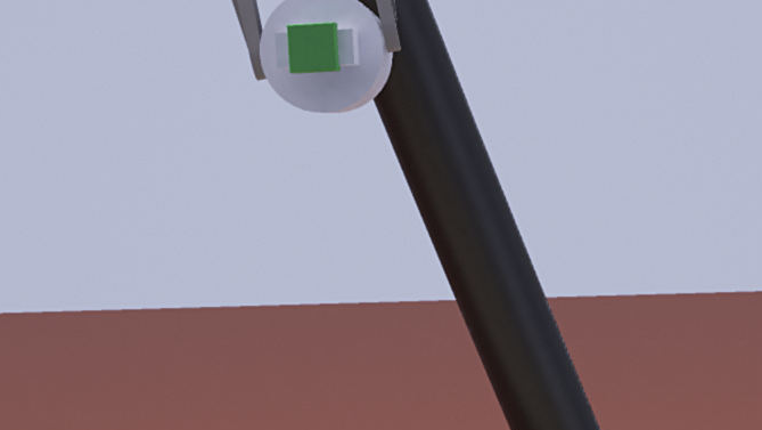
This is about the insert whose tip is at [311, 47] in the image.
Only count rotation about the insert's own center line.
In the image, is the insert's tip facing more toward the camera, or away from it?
Toward

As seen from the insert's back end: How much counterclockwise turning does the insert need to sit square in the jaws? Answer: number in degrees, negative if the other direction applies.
-9
